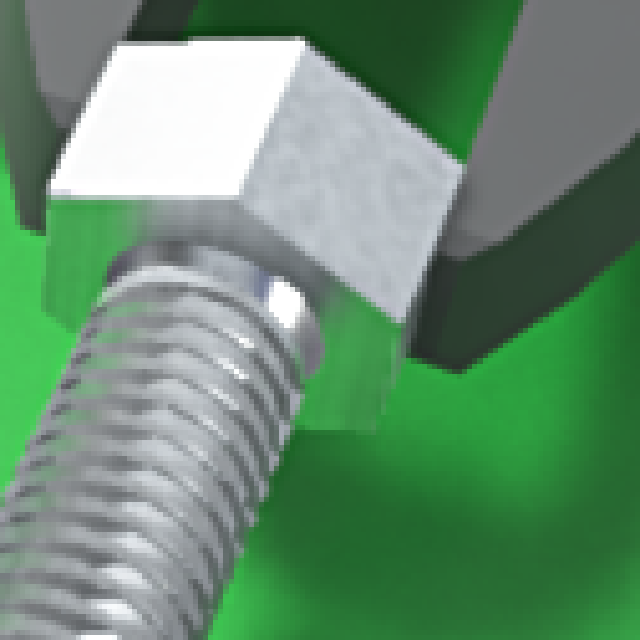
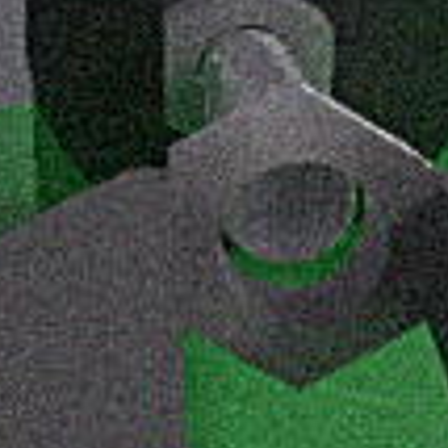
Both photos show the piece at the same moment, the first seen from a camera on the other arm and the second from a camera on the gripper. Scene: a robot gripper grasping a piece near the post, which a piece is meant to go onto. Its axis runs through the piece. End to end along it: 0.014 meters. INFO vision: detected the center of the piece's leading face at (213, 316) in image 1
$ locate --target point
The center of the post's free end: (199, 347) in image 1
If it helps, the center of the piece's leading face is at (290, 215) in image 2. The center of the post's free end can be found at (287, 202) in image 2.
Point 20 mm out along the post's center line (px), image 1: (281, 158)
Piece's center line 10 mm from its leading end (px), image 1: (262, 206)
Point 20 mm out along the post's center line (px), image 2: (311, 285)
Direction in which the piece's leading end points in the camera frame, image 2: [0.02, -0.22, 0.98]
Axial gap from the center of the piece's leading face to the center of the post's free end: 3 mm
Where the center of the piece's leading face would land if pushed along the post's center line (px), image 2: (286, 203)
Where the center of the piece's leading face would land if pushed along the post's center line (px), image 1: (199, 348)

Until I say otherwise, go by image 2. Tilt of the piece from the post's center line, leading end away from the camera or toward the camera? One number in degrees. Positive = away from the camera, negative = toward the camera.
10.6
